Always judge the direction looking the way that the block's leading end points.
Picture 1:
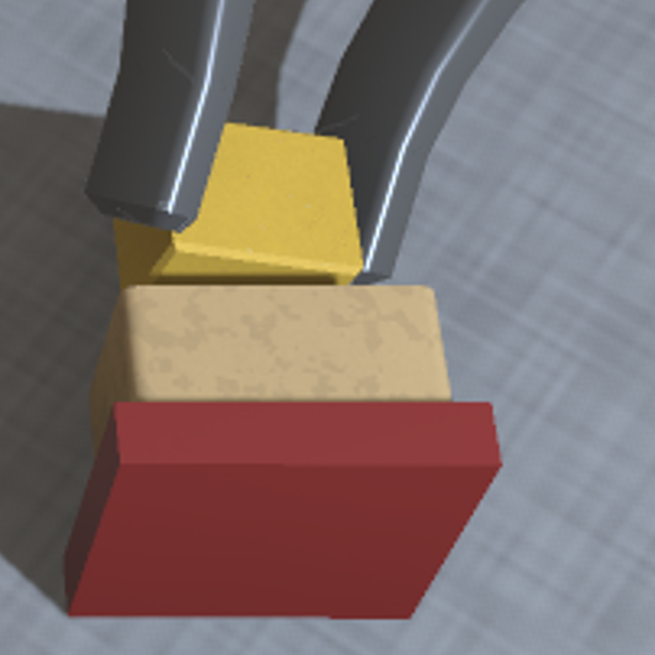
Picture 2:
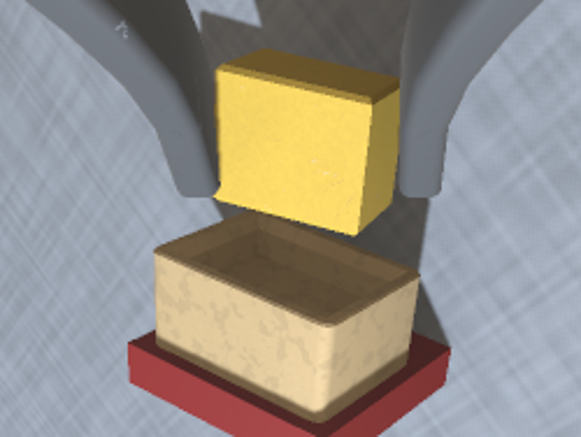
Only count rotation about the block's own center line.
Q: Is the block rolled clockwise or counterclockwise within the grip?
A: clockwise
